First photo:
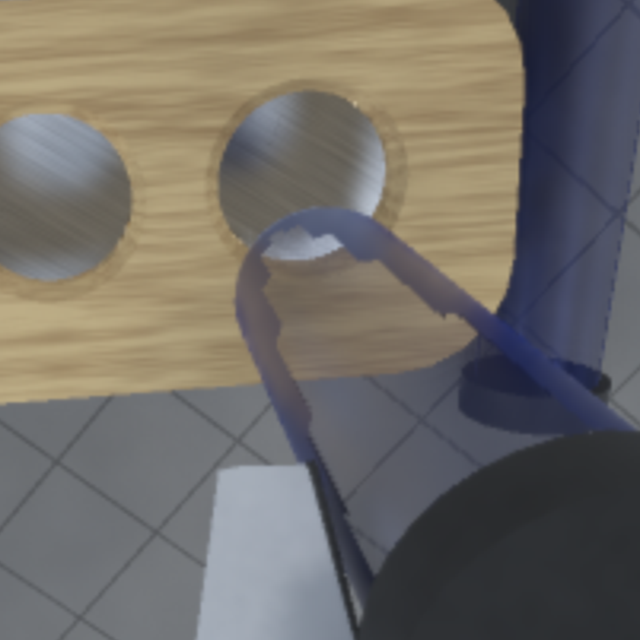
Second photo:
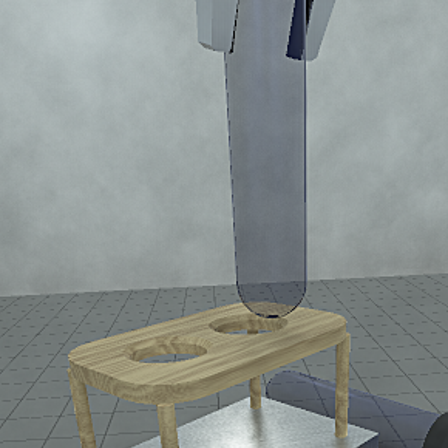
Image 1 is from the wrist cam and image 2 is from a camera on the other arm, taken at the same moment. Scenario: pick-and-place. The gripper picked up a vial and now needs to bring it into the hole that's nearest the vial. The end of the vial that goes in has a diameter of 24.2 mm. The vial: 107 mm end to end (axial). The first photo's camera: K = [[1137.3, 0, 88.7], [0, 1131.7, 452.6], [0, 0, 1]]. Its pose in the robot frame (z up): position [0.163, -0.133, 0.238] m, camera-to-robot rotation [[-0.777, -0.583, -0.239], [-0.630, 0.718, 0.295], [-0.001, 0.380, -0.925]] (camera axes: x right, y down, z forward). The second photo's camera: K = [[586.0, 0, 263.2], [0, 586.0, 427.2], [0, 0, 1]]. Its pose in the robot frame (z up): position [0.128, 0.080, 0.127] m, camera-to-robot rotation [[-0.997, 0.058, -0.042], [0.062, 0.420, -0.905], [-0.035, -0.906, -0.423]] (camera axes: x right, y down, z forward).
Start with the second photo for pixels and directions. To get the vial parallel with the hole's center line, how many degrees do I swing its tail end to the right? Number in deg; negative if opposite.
0
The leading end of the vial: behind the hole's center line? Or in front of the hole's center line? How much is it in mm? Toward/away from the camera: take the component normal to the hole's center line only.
In front, 9 mm
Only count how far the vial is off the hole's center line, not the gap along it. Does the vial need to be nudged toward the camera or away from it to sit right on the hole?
Away from it
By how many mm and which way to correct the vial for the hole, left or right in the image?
9 mm left
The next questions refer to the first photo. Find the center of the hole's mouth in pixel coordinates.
(306, 183)
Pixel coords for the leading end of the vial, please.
(308, 276)
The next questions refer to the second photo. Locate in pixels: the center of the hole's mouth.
(248, 323)
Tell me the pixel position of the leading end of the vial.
(272, 316)
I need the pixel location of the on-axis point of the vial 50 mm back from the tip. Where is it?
(268, 160)
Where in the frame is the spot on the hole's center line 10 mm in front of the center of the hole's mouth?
(247, 296)
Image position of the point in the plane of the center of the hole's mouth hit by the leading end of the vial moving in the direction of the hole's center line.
(273, 329)
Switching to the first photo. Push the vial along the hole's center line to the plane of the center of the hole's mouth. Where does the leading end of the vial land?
(302, 269)
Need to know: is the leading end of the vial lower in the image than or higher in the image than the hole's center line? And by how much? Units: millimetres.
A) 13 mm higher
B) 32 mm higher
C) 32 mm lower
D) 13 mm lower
D
